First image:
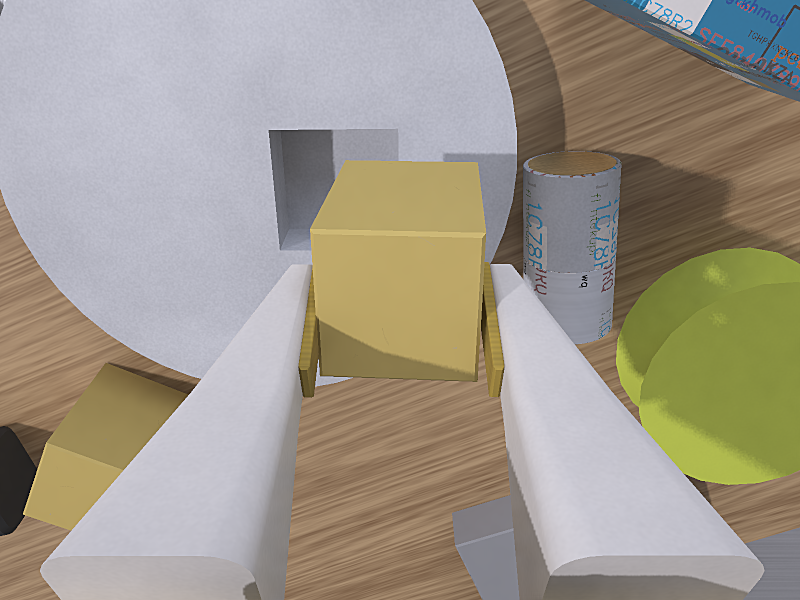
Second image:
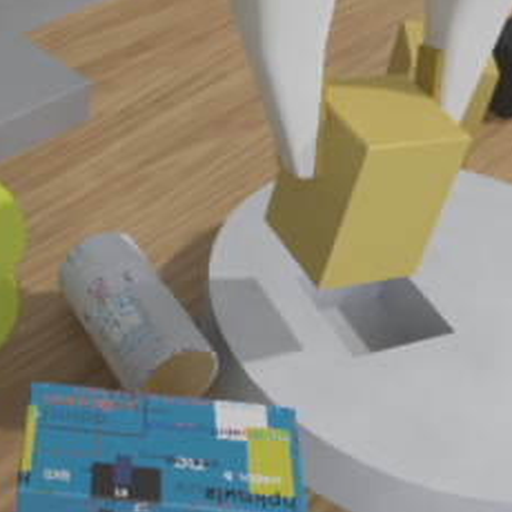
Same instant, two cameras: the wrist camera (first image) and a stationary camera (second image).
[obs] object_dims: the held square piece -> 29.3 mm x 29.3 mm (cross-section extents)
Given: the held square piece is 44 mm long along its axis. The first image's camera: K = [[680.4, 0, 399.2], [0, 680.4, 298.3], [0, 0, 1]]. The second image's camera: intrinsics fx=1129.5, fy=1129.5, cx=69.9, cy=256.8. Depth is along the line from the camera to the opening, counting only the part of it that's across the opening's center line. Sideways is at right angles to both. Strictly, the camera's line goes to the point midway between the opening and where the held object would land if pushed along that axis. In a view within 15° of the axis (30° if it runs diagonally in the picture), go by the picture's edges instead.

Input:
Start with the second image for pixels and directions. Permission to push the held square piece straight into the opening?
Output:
No. Swing the held square piece's tail end 2 deg to the left and 3 deg toward the viewer, pivoting on its leading end. Move the held square piece 13.9 mm to the right and 13.9 mm away from the viewer. Then guide it straight in.
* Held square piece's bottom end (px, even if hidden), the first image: (411, 222)
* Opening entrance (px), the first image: (336, 192)
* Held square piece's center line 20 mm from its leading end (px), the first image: (405, 256)
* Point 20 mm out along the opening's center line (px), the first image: (329, 216)
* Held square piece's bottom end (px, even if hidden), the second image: (337, 248)
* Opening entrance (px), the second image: (373, 304)
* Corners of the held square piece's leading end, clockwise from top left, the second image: (266, 222), (354, 210), (409, 275), (318, 290)
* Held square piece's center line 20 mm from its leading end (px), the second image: (358, 187)
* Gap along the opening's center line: 26.8 mm
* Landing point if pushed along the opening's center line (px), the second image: (315, 320)
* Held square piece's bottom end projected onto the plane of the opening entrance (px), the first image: (409, 188)
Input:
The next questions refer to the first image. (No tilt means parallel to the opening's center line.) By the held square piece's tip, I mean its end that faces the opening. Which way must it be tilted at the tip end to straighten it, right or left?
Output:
left
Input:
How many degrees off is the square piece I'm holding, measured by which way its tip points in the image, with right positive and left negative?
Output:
4°
